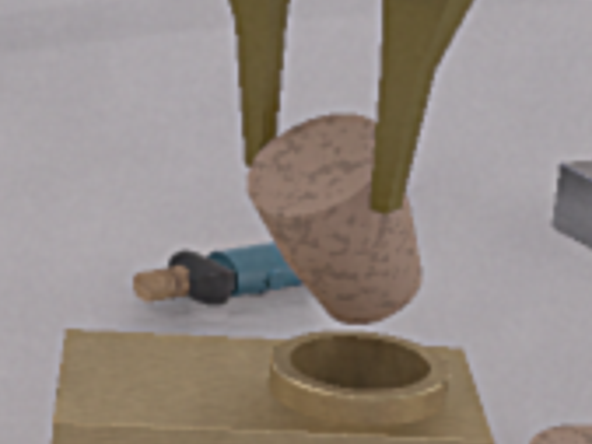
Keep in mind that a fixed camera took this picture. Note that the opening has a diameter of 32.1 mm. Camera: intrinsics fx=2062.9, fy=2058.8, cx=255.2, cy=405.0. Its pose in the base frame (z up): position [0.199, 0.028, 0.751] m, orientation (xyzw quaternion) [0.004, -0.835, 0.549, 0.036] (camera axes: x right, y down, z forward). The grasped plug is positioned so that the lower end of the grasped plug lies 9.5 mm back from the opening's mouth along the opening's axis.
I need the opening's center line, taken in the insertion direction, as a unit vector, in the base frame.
[0.00, 0.00, -1.00]
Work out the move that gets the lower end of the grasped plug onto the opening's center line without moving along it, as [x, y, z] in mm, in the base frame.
[4.1, 23.8, 0.0]
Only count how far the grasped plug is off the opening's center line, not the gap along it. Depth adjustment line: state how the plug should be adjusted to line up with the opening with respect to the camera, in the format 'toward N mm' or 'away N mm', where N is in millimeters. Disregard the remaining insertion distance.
toward 24.1 mm
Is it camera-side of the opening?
No.
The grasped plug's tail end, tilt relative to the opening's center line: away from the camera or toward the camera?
toward
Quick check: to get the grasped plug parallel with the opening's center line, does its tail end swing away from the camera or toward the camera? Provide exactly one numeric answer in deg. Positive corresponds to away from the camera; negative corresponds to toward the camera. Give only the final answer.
24
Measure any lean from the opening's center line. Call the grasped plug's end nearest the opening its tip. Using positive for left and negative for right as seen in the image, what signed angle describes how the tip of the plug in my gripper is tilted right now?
-22°
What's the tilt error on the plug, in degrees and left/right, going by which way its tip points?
22° right
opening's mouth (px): x=359, y=362
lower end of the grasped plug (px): x=372, y=287
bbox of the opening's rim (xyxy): [289, 336, 430, 390]
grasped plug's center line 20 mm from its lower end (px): x=344, y=226
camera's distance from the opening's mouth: 46.6 cm
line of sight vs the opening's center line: 68 degrees
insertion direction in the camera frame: [-0.06, 0.92, 0.40]
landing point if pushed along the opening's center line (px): x=369, y=325
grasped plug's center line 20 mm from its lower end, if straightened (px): x=380, y=206
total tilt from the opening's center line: 33 degrees
